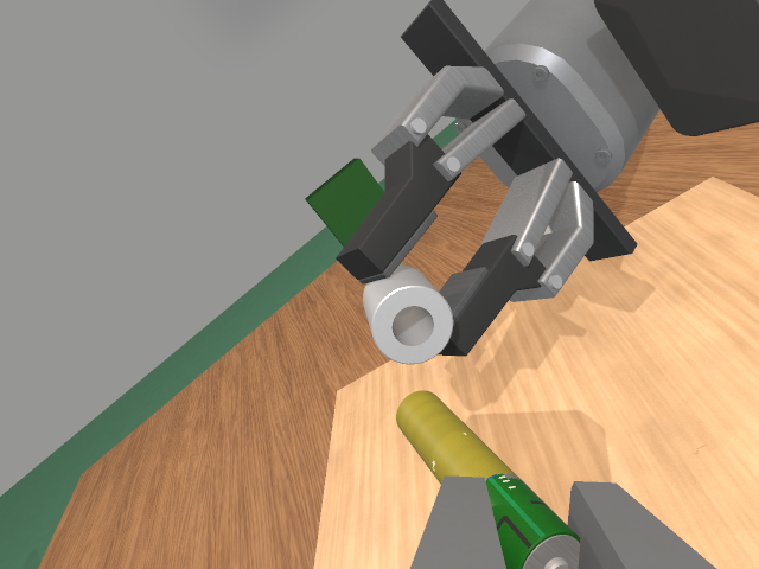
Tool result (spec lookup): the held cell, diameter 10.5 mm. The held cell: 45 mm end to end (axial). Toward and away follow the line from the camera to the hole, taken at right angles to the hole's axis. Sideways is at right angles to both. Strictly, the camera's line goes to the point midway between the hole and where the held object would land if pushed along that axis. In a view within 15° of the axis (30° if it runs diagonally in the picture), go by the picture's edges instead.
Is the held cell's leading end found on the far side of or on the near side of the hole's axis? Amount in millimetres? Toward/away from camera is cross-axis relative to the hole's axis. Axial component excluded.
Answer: 8.1 mm to the far side
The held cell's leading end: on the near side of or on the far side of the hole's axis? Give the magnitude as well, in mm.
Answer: 8.1 mm to the far side
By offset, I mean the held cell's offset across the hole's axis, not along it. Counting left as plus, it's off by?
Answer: 7.3 mm
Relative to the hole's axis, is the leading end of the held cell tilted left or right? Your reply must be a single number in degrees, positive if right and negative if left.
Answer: -11.6
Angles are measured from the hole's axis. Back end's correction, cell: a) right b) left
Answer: b
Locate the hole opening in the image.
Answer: [413, 326]
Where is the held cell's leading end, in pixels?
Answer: [418, 412]
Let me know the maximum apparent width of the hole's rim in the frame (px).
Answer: 42
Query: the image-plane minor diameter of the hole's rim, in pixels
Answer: 39
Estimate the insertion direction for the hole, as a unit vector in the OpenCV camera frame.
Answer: [-0.11, -0.24, 0.96]
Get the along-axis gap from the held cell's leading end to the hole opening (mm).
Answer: 25.8
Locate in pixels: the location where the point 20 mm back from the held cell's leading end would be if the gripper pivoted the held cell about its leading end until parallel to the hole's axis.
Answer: [440, 469]
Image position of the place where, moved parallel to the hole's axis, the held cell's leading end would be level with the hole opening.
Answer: [399, 364]
